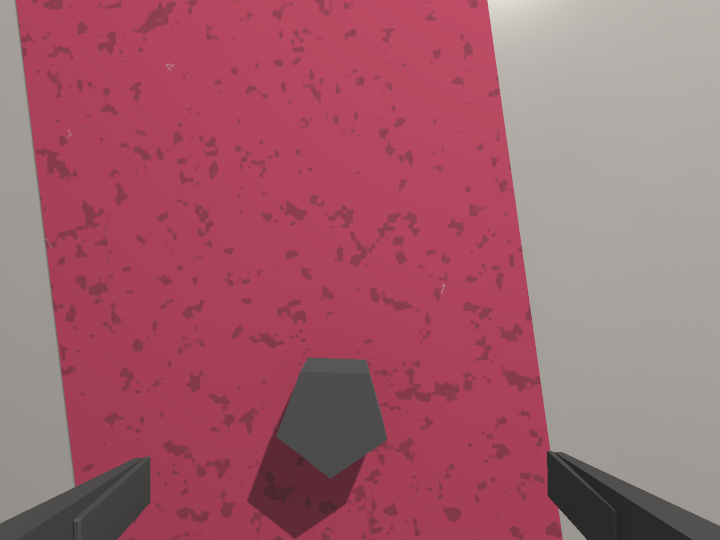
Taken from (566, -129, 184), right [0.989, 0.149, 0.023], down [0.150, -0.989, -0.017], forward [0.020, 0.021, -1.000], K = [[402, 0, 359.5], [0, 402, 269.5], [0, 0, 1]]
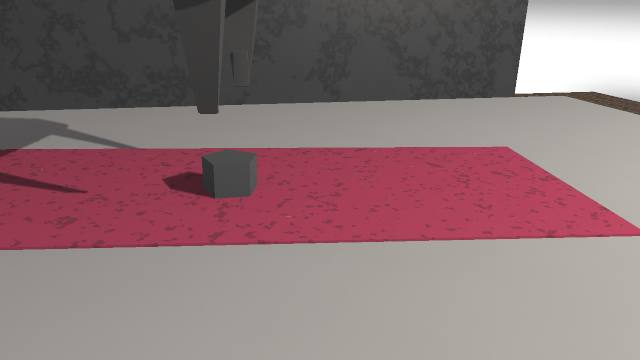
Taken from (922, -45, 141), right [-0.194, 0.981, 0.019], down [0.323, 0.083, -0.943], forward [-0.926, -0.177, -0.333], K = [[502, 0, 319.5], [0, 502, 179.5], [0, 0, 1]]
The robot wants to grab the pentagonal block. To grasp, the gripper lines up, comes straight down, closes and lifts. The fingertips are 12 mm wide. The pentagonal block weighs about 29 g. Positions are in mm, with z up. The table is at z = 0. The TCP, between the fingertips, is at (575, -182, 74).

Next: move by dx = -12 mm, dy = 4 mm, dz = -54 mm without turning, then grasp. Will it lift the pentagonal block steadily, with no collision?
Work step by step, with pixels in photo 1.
Open fingertips: (189, 397) and (454, 394)
Their height above the table: 20 mm
Way in: clear.
The fingers overlap it by 6 mm from their tips.
Width at the pads: 37 mm
Once gripped, the pads press on it about 20° from head-on.
Weight: about 29 g
Center of mass: (334, 408), 7 mm horizontally from the middle of where it's gripped
The pads can hold that.
Answer: Yes.

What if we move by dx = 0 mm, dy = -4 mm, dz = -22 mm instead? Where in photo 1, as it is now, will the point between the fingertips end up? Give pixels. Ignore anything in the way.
(348, 453)

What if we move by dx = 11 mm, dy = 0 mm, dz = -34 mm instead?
(380, 432)

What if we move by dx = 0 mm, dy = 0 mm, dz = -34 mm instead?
(351, 428)

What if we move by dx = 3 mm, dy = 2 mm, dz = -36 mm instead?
(360, 423)
